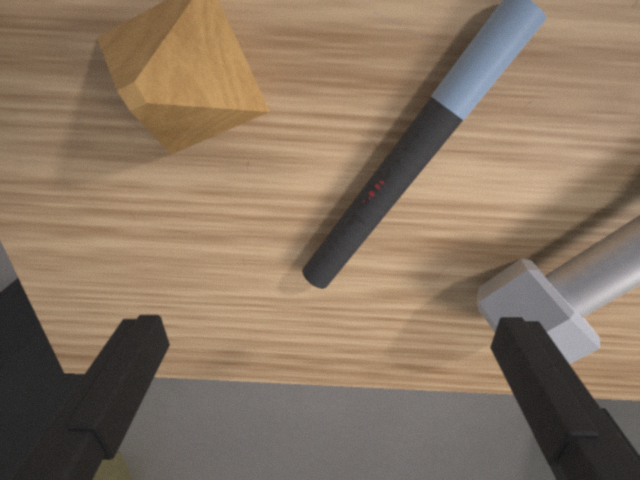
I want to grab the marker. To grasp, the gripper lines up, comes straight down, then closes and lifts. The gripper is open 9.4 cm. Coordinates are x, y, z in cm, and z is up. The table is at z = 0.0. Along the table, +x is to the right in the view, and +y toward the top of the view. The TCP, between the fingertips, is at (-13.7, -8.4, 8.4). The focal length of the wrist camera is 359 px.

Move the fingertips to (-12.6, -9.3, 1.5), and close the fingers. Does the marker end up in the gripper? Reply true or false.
false
